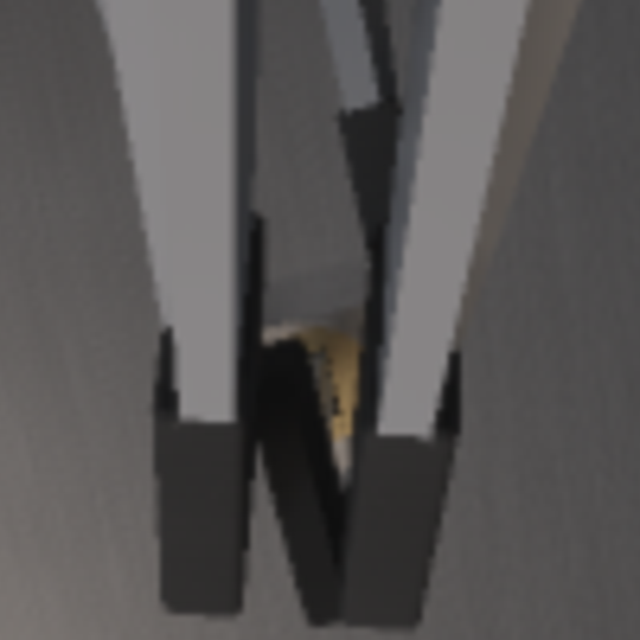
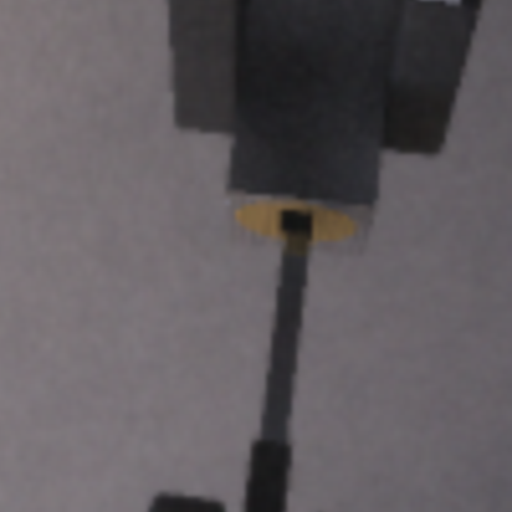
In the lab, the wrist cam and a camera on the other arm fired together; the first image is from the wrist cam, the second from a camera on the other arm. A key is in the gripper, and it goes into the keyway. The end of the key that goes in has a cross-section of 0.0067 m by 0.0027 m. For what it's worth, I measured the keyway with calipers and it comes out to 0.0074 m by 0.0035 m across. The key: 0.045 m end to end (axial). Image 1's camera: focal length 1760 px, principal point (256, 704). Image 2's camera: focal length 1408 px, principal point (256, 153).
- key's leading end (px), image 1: (318, 378)
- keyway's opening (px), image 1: (317, 386)
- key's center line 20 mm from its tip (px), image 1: (312, 435)
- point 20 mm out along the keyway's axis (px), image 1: (313, 439)
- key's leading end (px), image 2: (298, 235)
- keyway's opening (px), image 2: (295, 222)
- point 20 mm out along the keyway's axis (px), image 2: (275, 414)
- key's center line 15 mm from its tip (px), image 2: (280, 380)
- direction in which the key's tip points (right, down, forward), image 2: [0.12, -0.93, 0.34]
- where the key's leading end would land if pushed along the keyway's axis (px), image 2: (299, 218)
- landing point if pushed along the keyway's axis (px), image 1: (318, 374)
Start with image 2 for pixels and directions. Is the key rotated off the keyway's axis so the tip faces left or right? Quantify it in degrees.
1° right
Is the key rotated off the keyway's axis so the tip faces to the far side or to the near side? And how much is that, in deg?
1° to the near side
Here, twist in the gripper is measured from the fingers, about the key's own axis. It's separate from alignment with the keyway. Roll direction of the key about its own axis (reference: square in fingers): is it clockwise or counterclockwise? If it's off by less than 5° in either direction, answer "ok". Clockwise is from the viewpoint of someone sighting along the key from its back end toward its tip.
counterclockwise
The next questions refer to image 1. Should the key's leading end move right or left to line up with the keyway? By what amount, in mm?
0.1 mm left
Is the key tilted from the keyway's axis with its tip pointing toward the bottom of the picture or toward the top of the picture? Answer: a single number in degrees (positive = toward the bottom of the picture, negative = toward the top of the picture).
-1
